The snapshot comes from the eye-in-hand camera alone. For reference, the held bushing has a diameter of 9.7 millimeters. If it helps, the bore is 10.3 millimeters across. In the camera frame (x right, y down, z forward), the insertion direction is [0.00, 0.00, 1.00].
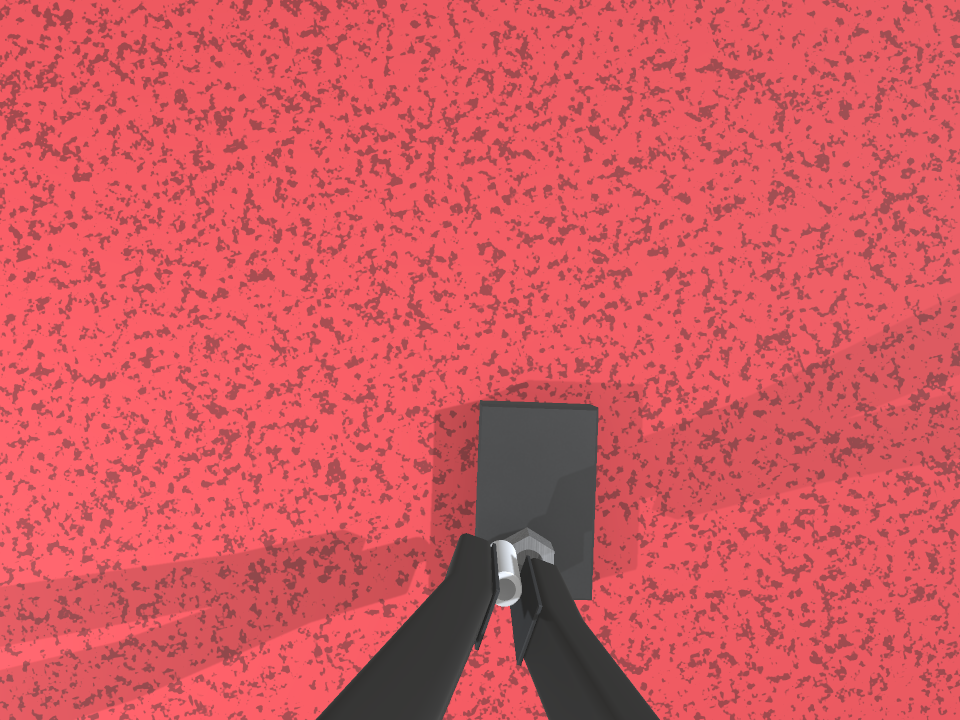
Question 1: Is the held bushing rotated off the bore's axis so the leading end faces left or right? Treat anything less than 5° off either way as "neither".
neither
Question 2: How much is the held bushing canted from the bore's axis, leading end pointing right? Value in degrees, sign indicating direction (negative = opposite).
0
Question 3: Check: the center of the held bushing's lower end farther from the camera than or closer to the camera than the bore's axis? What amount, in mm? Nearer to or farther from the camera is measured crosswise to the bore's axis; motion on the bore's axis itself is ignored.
Closer, 6 mm
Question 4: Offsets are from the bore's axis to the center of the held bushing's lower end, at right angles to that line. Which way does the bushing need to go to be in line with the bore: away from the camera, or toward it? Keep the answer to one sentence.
It needs to go away from the camera.
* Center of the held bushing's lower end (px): (501, 554)
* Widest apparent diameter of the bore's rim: 31 px
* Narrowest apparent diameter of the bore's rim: 31 px
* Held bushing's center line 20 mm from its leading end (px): (504, 583)
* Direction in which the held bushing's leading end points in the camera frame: [0.00, 0.00, 1.00]
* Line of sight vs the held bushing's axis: 22°
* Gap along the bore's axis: 2 mm
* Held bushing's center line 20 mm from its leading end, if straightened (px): (504, 583)
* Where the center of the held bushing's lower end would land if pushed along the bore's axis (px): (500, 552)
